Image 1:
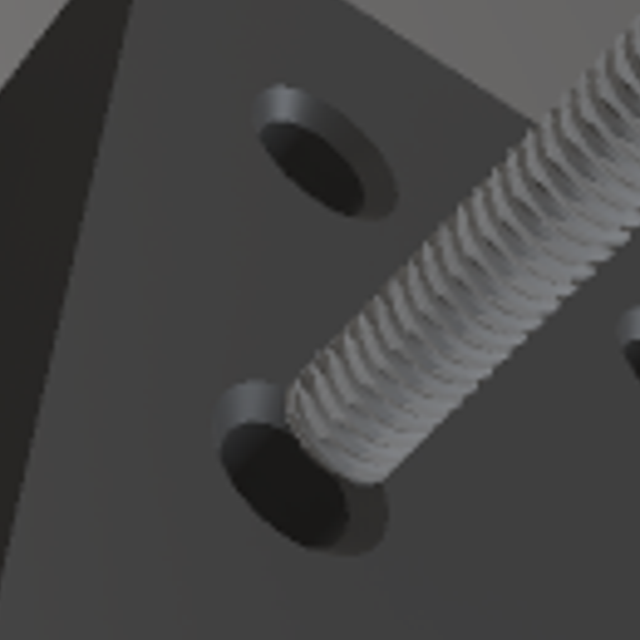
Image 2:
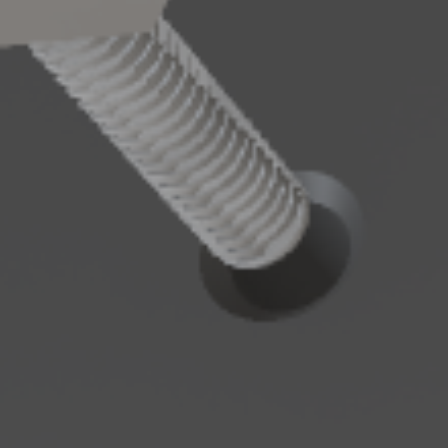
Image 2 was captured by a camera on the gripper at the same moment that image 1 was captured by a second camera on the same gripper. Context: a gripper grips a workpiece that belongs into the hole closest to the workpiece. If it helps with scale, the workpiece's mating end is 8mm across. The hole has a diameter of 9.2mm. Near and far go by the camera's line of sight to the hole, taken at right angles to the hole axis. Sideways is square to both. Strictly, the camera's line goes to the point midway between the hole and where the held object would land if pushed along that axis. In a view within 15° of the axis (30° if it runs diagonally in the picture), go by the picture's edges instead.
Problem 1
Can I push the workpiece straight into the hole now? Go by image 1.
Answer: Yes. It's lined up and straight, so slide it straight in.
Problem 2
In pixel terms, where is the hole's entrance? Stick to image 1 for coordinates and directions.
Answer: (301, 467)
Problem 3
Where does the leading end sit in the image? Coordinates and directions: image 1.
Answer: (335, 433)
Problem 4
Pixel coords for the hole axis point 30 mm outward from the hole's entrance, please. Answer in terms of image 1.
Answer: (631, 125)
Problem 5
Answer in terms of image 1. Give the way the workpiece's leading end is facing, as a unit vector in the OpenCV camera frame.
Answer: [-0.60, 0.66, 0.46]
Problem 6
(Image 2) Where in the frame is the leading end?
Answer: (260, 223)
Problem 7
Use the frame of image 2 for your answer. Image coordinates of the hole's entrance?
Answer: (279, 244)
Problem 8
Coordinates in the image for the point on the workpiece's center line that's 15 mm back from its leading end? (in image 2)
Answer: (164, 111)
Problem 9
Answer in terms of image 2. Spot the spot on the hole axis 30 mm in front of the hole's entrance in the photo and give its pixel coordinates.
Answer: (82, 12)
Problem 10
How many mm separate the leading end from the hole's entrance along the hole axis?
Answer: 3.3 mm
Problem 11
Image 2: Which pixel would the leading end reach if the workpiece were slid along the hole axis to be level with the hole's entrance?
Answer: (279, 245)
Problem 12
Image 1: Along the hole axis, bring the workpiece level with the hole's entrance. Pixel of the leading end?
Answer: (302, 466)
